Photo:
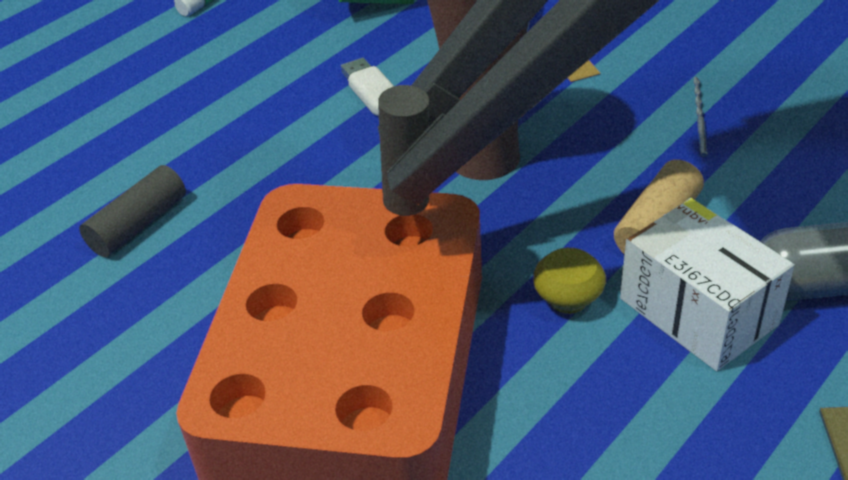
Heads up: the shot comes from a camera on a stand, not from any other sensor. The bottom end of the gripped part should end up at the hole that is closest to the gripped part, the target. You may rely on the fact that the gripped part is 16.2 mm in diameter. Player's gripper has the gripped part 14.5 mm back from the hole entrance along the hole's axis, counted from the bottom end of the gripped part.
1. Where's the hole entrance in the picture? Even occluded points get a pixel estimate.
[408, 229]
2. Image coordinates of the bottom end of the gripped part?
[405, 199]
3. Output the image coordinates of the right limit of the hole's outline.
[433, 227]
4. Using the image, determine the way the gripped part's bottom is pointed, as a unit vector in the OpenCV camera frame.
[0.01, 0.70, 0.71]
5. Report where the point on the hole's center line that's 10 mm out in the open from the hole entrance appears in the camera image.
[406, 208]
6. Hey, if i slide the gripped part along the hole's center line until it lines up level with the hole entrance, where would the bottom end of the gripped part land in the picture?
[408, 230]
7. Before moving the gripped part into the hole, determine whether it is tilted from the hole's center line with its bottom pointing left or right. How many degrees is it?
left, 2.7°
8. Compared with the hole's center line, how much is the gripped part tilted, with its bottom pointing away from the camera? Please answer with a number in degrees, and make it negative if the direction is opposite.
2.1
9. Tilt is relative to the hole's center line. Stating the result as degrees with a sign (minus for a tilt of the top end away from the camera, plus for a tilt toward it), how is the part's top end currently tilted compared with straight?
+2.1°
